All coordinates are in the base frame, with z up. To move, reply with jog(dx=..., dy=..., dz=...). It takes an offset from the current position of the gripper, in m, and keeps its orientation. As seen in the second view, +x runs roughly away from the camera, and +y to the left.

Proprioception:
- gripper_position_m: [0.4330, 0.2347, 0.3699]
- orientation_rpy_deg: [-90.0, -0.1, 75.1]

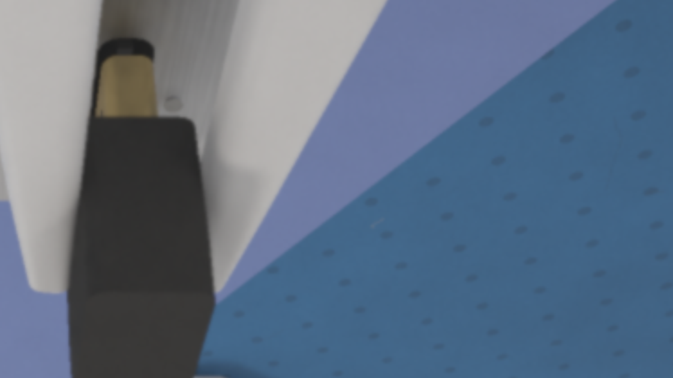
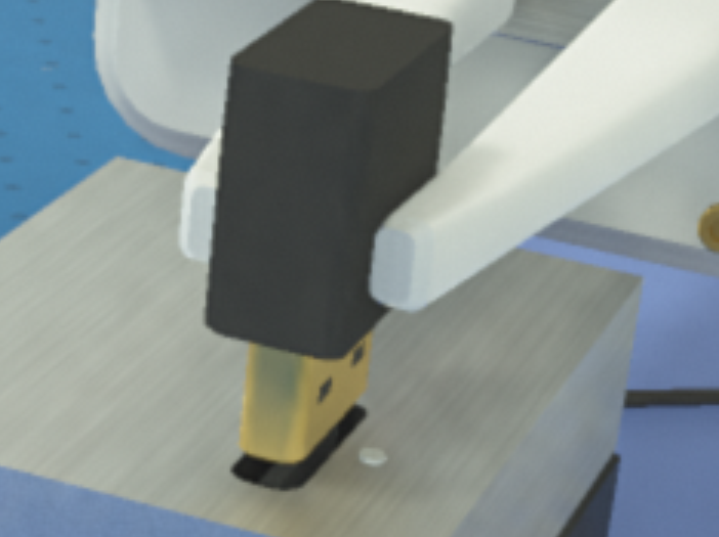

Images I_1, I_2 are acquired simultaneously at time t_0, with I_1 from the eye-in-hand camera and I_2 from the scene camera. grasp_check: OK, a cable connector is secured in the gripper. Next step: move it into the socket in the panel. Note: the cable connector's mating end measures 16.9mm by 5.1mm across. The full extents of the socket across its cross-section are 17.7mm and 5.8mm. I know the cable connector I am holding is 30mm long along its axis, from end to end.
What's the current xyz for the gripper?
[0.4330, 0.2347, 0.3699]
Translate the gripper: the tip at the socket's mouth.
jog(dx=-0.0001, dy=0.0000, dz=-0.0019)
